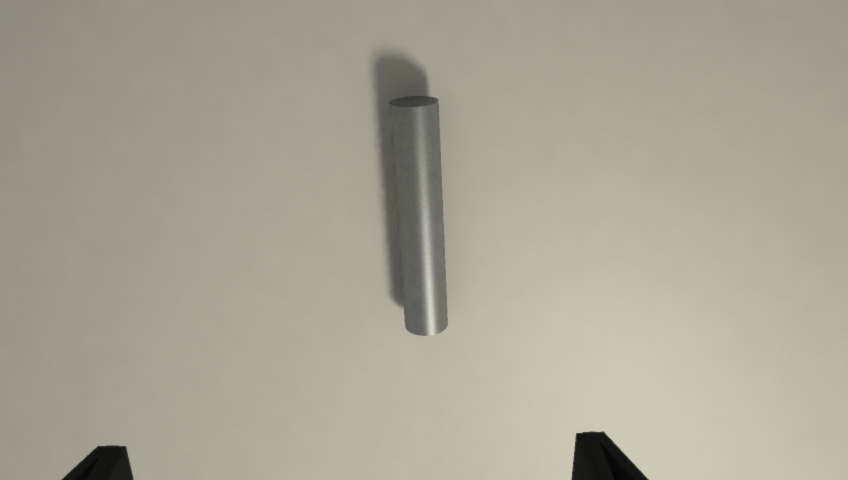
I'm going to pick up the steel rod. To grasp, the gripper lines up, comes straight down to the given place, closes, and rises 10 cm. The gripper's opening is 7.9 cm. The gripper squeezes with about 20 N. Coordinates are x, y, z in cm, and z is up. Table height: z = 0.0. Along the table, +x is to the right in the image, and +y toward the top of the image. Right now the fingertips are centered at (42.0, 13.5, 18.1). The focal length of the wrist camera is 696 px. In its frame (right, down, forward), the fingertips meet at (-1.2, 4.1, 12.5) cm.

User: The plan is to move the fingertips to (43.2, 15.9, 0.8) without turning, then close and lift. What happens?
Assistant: It's held firmly, and lifts cleanly.

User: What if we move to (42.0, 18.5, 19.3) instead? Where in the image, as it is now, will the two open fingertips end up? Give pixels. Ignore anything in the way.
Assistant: (39, 250) and (623, 237)

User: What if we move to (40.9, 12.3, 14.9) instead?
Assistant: (145, 417) and (492, 407)

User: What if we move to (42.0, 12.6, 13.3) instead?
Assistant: (207, 365) and (526, 357)

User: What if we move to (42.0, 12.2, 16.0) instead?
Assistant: (178, 452) and (545, 442)

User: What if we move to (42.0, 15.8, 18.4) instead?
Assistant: (101, 381) and (589, 368)
